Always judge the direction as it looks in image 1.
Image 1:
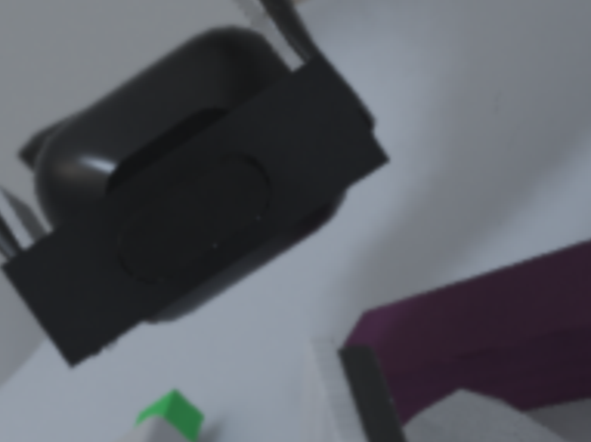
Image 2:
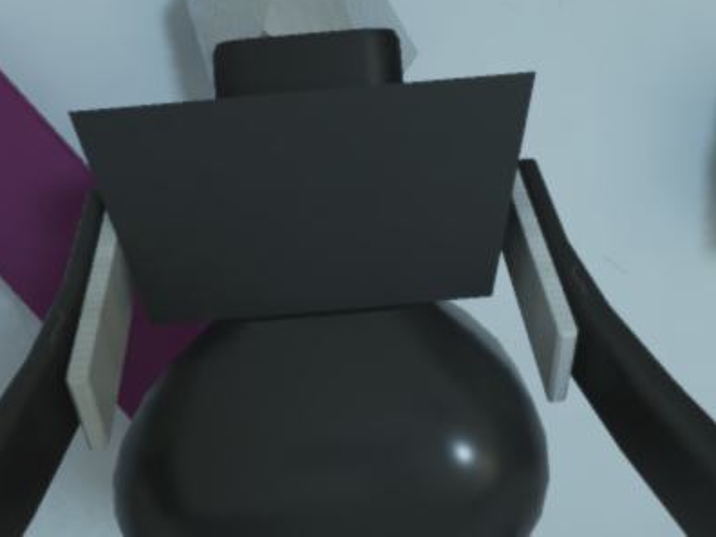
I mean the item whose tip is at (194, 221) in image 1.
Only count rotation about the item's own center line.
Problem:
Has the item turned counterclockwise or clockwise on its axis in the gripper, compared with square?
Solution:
Clockwise

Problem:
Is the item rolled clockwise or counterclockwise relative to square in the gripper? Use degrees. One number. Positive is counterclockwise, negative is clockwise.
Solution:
-6
